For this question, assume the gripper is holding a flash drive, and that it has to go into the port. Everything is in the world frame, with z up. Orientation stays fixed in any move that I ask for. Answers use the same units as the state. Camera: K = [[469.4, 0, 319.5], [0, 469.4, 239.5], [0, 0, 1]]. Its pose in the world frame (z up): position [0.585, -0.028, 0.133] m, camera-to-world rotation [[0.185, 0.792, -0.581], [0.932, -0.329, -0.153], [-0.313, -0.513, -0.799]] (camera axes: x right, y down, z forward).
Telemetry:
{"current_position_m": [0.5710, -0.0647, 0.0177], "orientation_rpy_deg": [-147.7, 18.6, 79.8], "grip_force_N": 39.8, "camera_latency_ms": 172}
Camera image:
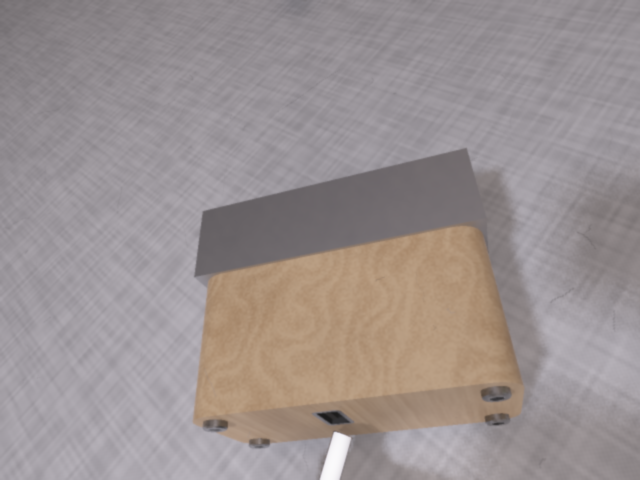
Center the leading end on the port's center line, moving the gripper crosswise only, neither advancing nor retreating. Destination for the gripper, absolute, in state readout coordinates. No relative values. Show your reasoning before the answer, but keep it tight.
Now at [0.5710, -0.0647, 0.0177]
Move by [0.0000, -0.0002, 0.0058]
x: 0.5710 + 0.0000 = 0.5710
y: -0.0647 - 0.0002 = -0.0649
z: 0.0177 + 0.0058 = 0.0235
Answer: [0.5710, -0.0649, 0.0235]

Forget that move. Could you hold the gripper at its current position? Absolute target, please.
[0.5710, -0.0647, 0.0177]
